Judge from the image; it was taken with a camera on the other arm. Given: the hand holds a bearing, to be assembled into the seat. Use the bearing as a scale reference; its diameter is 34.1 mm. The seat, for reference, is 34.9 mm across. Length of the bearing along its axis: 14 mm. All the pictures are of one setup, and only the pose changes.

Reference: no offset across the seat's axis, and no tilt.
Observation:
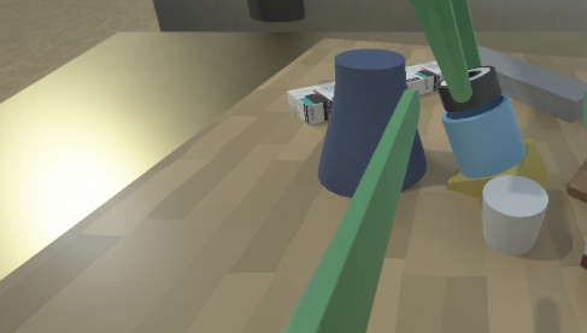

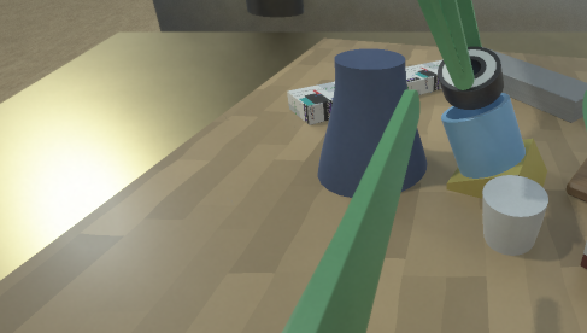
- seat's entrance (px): (475, 106)
